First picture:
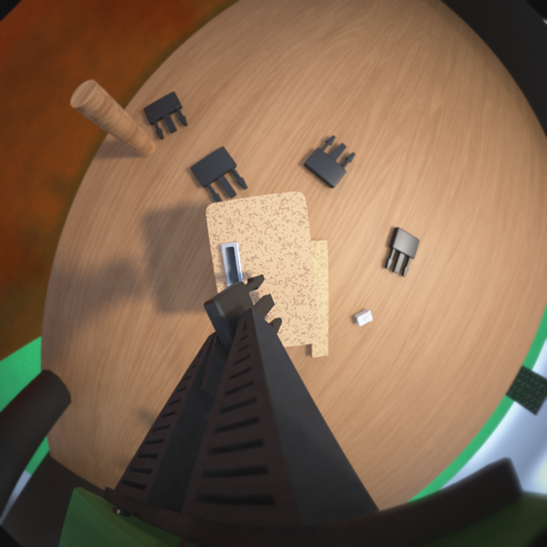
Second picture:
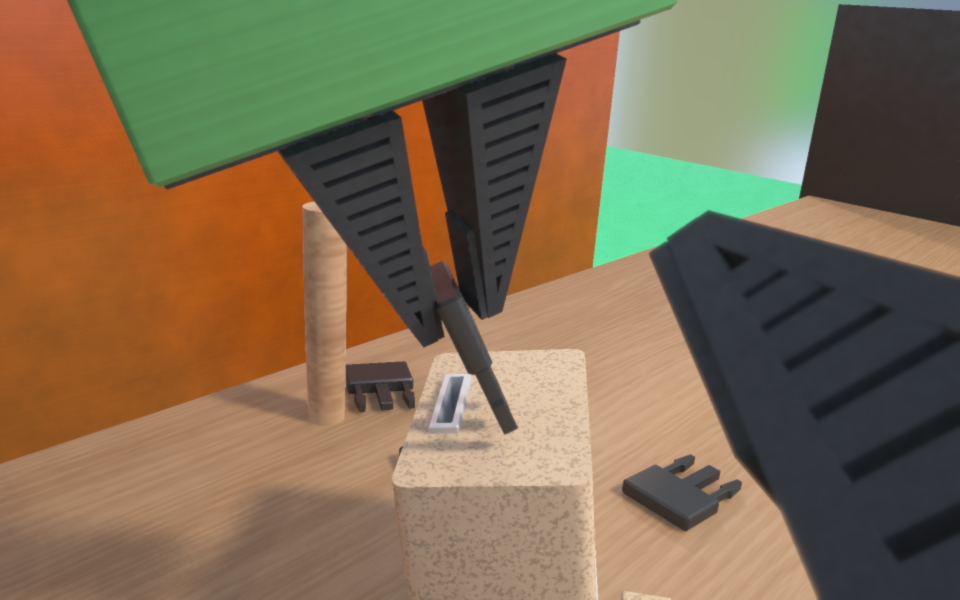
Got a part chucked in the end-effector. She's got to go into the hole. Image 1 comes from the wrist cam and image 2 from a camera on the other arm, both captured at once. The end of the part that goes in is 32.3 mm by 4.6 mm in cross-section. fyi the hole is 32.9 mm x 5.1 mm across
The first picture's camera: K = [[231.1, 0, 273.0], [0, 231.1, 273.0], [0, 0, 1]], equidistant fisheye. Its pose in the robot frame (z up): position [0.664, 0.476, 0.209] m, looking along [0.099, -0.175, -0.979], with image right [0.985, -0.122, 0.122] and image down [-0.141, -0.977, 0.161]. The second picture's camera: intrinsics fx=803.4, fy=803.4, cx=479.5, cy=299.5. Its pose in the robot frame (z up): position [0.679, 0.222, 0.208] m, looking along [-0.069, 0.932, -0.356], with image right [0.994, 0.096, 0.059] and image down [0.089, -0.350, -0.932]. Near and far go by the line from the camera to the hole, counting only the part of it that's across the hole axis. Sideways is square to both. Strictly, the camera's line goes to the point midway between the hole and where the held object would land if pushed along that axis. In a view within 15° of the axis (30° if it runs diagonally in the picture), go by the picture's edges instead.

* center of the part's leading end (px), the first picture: (269, 299)
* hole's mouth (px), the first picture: (233, 276)
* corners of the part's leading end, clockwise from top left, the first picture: (255, 276), (262, 274), (282, 322), (275, 323)
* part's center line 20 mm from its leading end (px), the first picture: (255, 315)
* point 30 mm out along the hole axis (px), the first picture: (221, 289)
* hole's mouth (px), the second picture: (450, 398)
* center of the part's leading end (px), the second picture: (502, 409)
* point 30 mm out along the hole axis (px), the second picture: (442, 313)
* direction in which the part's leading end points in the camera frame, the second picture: [0.40, 0.85, 0.35]
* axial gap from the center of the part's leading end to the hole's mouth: 3 mm
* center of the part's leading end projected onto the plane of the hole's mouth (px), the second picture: (503, 418)
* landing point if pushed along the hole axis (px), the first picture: (269, 298)

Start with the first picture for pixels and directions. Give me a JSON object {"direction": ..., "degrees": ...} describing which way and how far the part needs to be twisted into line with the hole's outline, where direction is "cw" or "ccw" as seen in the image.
{"direction": "cw", "degrees": 15}

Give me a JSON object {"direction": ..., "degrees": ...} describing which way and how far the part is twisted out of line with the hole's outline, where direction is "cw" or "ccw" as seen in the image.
{"direction": "ccw", "degrees": 15}

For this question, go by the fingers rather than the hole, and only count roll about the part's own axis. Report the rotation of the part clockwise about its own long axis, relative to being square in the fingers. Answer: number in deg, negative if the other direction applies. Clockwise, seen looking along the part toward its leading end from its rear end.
16

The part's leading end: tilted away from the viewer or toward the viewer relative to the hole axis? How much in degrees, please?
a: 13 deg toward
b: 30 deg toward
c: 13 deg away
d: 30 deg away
a

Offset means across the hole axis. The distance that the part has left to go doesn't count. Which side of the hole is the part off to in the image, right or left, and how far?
Right, 23 mm

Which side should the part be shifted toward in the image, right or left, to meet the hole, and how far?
Left, 23 mm

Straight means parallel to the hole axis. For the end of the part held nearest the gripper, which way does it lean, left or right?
left

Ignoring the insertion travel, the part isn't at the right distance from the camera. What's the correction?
Bring it closer to the camera.
